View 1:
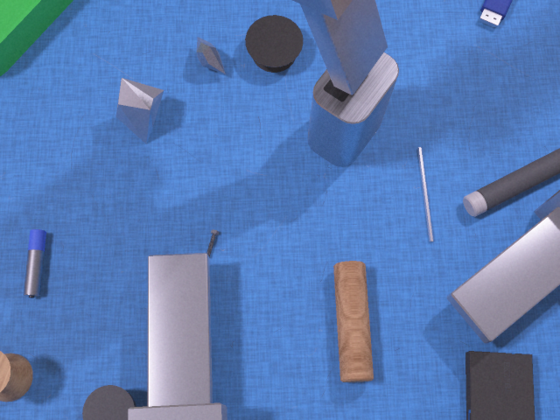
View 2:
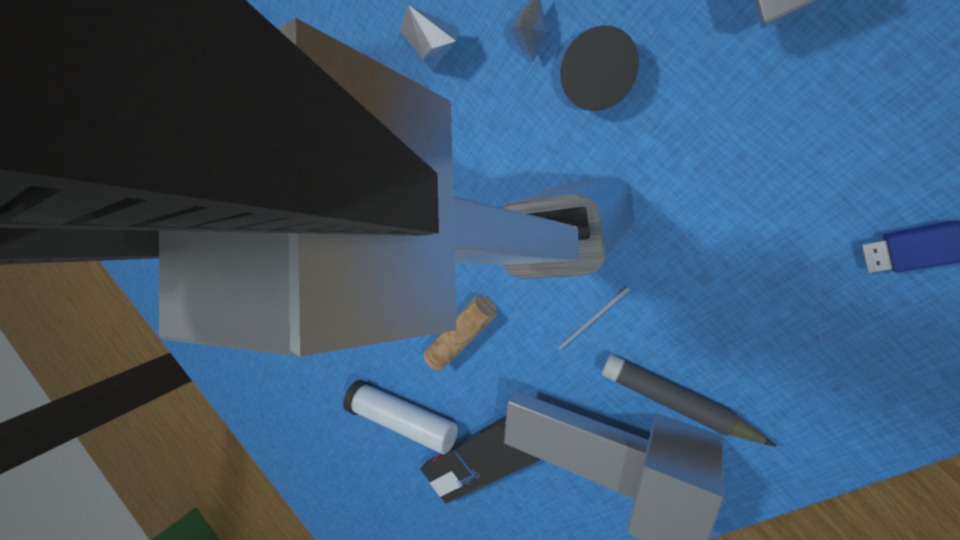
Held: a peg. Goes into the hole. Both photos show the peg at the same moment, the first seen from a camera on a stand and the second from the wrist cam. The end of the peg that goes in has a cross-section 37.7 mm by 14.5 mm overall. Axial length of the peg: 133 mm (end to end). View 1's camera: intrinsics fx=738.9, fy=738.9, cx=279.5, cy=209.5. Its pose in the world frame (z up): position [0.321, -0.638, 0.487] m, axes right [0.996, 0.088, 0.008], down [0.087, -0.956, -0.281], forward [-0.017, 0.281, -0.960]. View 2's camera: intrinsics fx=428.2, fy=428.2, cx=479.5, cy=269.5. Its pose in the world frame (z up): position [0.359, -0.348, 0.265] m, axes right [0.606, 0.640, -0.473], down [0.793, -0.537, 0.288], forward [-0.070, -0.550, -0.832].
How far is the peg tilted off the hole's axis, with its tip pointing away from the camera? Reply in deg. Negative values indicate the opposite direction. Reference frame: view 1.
-3

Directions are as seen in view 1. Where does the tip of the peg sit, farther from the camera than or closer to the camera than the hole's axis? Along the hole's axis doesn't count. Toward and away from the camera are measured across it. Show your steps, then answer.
View 1: tip at (361, 66), hole at (350, 72)
View 2: tip at (538, 246), hole at (547, 227)
Let g be the gap along the axis, d the offset away from view 1's camera, and s the offset to the right in view 1
s ≈ 5.3 mm
In view 1 it looks 4.7 mm out along the axis: 0.46 g + 0.89 d - 0.01 s = 4.7
In view 2 it looks 7.9 mm out along the axis: 0.39 g - 0.92 d + 0.01 s = 7.9
Solving: g = 14.7 mm, d = -2.3 mm
Answer: Closer

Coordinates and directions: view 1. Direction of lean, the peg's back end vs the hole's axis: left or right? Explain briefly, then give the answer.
Tip at (361, 66)
50 mm back along its center line: (343, 14)
If it were straight, that would be at (371, 22)
The difference has a component of 29.3 px left
At about 1.89 px/mm, that's 29.3 / 1.89 = 15.5 mm
Its back end leans asin(15.5 / 50) = 18° that way, so its tip points right
Answer: Left

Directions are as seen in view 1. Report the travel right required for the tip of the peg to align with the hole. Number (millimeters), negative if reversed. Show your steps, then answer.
Tip at (361, 66), hole at (350, 72)
Gap along the axis ≈ 14.7 mm
Pushed straight in, it lands at (358, 78)
Its miss has a component of 8.8 px right
Scale that way ≈ 1.64 px/mm
Offset = 8.8 / 1.64 = 5.4 mm
Answer: -5.4
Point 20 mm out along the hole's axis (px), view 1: (353, 57)
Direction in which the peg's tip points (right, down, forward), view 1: [0.28, 0.38, 0.88]
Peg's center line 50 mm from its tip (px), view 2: (472, 238)
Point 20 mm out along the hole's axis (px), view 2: (532, 236)
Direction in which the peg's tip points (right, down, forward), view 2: [0.57, 0.01, 0.82]
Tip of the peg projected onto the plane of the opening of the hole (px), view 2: (549, 239)

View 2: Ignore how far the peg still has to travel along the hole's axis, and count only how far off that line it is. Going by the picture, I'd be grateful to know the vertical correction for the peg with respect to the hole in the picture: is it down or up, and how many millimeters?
Up, 5.7 mm

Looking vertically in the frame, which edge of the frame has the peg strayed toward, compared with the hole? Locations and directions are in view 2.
The bottom edge

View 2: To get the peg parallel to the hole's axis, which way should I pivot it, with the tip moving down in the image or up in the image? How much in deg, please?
Up, 16°

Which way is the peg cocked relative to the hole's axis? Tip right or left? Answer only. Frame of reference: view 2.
Right
